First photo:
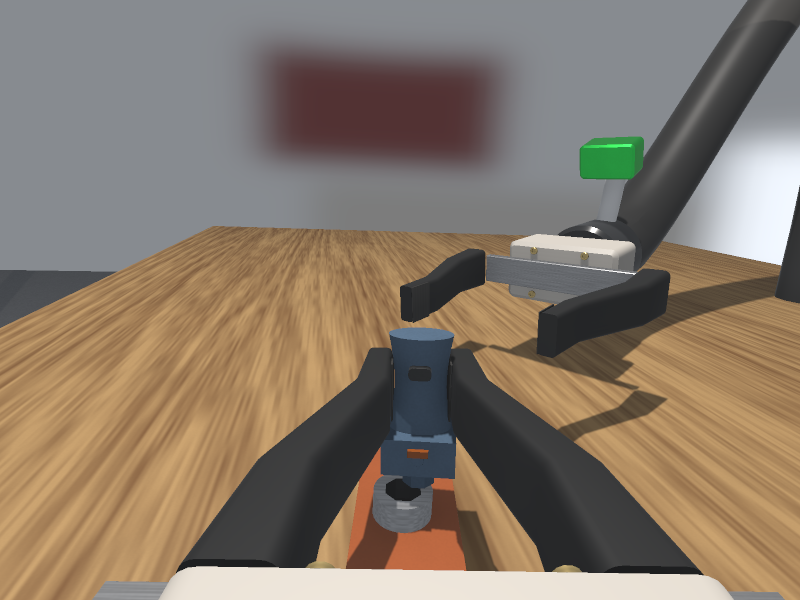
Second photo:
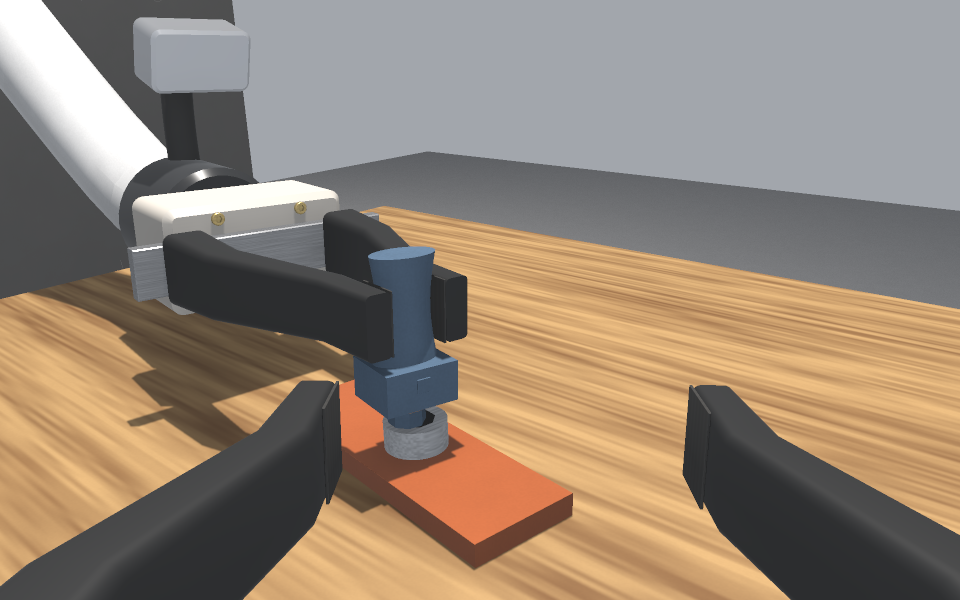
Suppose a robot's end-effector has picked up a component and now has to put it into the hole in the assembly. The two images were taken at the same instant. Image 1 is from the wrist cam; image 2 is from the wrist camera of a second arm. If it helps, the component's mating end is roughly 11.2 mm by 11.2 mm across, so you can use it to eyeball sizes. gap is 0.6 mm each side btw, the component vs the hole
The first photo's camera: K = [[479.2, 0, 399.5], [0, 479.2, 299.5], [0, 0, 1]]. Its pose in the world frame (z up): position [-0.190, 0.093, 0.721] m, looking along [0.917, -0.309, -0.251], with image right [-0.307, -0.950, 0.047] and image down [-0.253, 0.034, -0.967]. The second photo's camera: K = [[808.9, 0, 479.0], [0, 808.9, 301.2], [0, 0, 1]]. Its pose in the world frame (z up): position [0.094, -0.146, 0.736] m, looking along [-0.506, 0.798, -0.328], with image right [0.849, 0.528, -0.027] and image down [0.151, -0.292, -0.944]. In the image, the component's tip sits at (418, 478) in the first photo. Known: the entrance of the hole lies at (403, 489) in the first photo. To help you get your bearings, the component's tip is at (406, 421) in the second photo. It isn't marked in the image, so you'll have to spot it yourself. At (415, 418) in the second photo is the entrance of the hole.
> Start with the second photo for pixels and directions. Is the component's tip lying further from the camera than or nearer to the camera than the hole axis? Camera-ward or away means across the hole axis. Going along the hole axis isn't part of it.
nearer

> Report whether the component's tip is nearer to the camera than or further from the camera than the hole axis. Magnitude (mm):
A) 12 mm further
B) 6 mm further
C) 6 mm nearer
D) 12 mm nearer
C

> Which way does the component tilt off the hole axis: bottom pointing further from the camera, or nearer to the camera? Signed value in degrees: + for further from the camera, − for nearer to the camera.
-1

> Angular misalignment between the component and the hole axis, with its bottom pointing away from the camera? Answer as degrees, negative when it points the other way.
-1

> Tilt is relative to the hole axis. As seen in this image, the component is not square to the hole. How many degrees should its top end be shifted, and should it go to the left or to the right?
2 degrees, to the left

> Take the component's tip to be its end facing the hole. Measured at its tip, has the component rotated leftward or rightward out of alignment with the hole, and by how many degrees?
Leftward, 2°
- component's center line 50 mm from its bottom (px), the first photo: (421, 348)
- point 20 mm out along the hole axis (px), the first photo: (406, 438)
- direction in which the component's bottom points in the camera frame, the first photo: [-0.01, 0.97, 0.25]
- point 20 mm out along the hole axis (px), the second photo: (411, 361)
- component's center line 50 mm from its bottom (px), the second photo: (402, 269)
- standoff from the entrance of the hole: 2 mm
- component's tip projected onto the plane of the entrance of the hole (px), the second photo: (407, 427)
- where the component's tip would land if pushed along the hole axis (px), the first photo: (418, 484)
